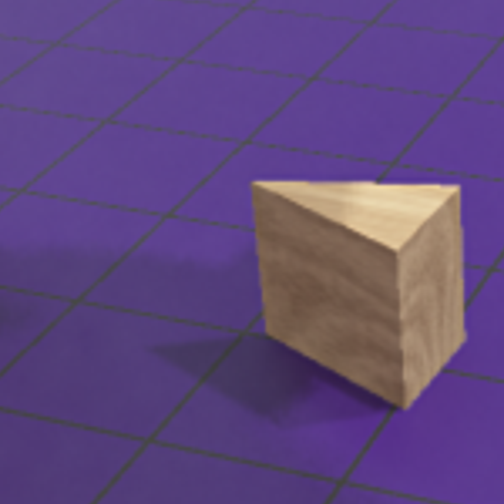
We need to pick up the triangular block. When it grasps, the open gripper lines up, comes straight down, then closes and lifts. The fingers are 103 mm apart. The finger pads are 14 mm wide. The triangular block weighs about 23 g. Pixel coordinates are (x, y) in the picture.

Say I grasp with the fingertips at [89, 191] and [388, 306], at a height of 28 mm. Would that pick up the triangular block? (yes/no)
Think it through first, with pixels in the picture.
Way in: a finger hits the triangular block at [405, 233].
Answer: no
